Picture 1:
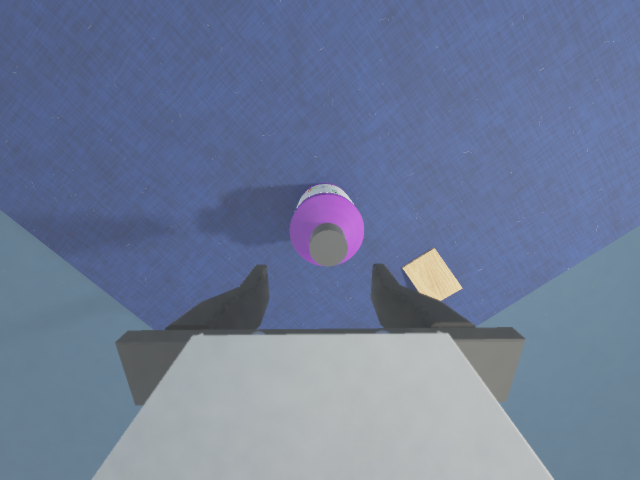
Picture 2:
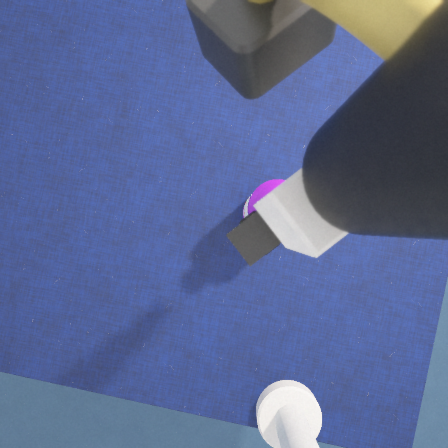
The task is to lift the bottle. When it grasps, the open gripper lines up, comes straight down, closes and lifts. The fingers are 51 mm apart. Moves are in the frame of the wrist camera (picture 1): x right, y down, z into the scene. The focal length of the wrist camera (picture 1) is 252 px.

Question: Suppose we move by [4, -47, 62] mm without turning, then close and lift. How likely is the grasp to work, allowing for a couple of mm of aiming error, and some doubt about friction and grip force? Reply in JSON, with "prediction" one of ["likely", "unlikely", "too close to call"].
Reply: {"prediction": "unlikely"}

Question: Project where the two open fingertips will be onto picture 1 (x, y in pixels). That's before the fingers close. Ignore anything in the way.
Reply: [291, 204] and [359, 204]
